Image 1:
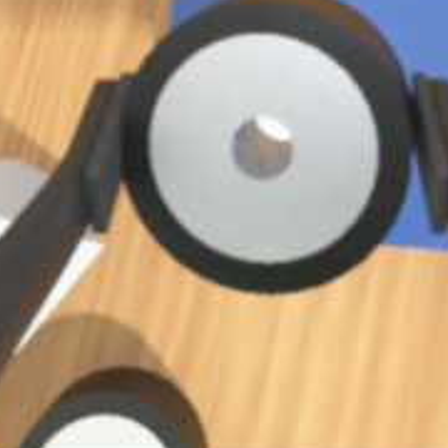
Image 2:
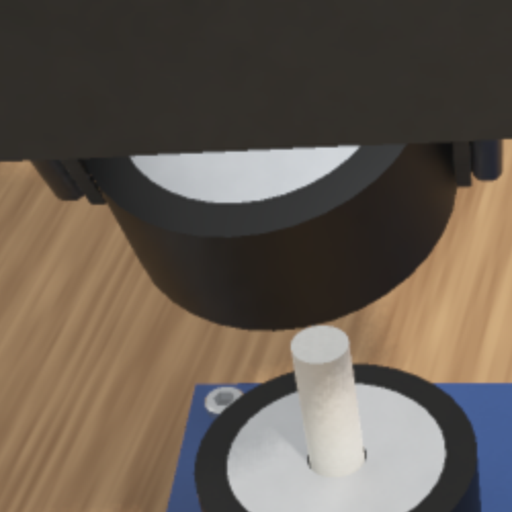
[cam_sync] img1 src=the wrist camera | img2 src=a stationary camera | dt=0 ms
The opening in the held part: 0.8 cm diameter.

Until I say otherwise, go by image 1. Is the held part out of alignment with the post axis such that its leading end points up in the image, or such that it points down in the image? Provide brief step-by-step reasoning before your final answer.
Leading end at [282, 112]
10 mm back along its center line: [271, 131]
If it were straight, that would be at [281, 112]
The difference has a component of 18.7 px down in the image
At about 7.56 px/mm, that's 18.7 / 7.56 = 2.5 mm
Its rear end leans asin(2.5 / 10) = 14° that way, so its leading end points up in the image
Final answer: Up

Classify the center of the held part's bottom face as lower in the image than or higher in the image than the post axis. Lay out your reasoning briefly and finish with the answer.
Leading end at [282, 112], post at [283, 90]
Gap along the axis ≈ 25.3 mm
Pushed straight on, it lands at [285, 110]
Its miss has a component of 20.2 px down in the image
Scale that way ≈ 5.8 px/mm
Offset = 20.2 / 5.8 = 3.5 mm
Final answer: Lower
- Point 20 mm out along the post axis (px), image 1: [281, 88]
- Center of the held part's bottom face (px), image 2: [296, 198]
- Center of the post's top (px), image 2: [319, 344]
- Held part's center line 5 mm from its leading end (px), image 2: [284, 170]
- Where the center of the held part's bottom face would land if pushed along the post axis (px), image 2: [321, 362]
